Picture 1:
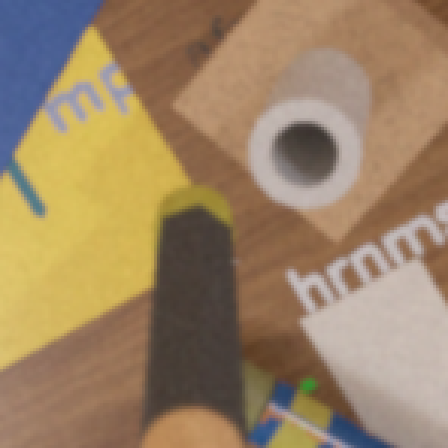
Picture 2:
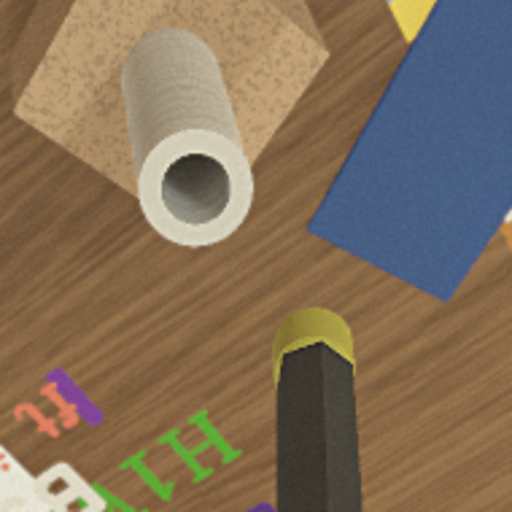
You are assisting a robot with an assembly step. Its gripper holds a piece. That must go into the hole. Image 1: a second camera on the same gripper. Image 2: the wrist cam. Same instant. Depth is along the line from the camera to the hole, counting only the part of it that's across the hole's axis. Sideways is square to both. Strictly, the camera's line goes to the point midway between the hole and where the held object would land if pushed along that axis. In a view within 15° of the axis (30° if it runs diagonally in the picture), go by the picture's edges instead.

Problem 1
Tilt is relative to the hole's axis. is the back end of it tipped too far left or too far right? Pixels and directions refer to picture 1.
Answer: right
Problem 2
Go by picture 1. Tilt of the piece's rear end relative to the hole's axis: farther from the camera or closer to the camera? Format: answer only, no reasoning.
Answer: closer
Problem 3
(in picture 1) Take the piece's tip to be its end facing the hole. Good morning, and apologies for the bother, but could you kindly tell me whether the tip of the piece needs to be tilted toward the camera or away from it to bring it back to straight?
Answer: Toward
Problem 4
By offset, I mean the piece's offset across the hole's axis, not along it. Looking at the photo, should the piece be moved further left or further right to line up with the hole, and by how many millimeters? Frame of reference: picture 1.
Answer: Further right, 11.6 mm
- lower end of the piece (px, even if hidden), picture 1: (193, 220)
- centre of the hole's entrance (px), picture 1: (304, 154)
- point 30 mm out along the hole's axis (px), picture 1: (288, 206)
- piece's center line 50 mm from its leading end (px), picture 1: (193, 363)
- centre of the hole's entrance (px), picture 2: (196, 189)
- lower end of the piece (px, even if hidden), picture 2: (313, 340)
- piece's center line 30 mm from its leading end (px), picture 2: (317, 471)
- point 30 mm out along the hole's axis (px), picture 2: (217, 281)
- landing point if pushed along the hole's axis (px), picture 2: (267, 196)
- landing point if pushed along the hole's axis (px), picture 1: (234, 140)
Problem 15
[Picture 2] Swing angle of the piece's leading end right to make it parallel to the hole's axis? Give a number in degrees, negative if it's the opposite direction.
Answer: -8.5
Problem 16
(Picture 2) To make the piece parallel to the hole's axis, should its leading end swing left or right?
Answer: left
